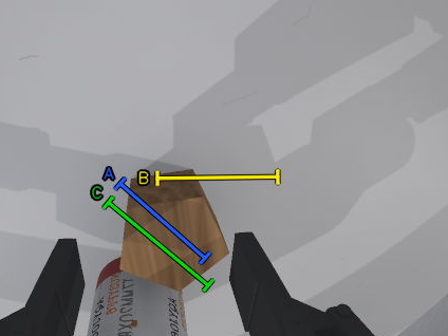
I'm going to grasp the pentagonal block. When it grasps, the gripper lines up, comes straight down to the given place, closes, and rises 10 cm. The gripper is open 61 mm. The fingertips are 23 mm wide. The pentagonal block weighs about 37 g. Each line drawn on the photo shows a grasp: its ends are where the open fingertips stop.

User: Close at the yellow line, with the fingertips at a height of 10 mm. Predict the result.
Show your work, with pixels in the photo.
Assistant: Open fingertips: [157, 178] and [277, 176]
Way in: a finger hits the pentagonal block at [158, 203].
Answer: A finger hits the pentagonal block on the way in.
